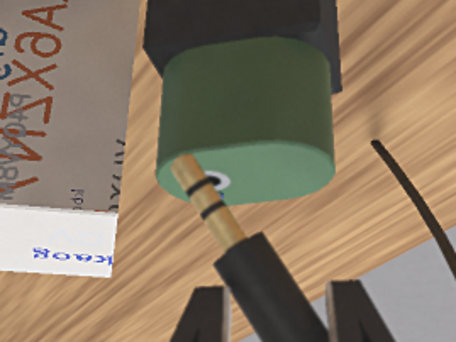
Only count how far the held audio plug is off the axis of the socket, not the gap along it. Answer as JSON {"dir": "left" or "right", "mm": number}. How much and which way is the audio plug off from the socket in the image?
{"dir": "left", "mm": 4.2}
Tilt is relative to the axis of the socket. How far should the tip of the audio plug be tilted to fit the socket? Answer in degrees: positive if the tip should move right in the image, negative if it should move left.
+35°
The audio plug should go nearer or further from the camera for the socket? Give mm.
Further, 15.8 mm.
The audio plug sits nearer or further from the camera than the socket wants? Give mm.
Nearer, 15.8 mm.
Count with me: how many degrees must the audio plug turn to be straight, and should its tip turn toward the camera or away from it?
11 degrees, away from the camera.
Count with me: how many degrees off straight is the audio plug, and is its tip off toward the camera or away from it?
11 degrees, toward the camera.
